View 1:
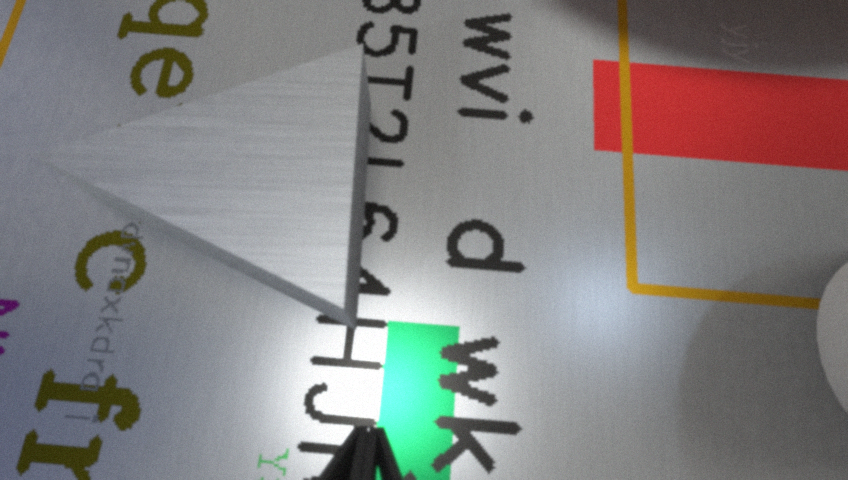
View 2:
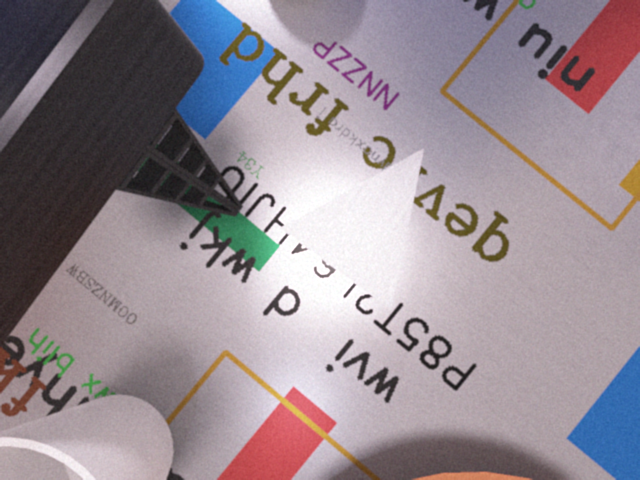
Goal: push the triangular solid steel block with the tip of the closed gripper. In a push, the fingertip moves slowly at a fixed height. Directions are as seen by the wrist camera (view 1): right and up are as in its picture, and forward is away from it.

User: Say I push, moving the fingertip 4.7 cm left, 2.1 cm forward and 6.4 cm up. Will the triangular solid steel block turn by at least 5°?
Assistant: Yes
